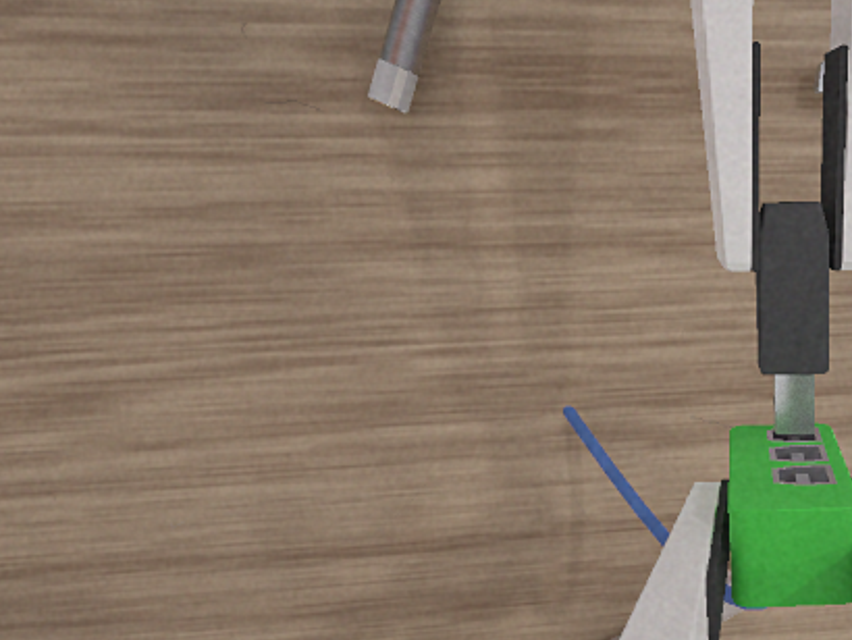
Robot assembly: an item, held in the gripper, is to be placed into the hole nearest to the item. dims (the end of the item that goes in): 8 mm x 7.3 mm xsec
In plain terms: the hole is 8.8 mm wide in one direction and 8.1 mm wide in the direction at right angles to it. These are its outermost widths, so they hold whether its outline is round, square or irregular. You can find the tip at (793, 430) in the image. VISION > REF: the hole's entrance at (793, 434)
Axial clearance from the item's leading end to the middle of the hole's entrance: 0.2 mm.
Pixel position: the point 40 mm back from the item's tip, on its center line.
(791, 215)

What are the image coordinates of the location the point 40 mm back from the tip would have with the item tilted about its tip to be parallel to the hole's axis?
(791, 215)

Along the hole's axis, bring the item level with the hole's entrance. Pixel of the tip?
(793, 431)

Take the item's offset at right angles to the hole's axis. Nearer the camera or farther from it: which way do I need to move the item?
Nearer the camera.

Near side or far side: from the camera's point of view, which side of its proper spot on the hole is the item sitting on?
Far side
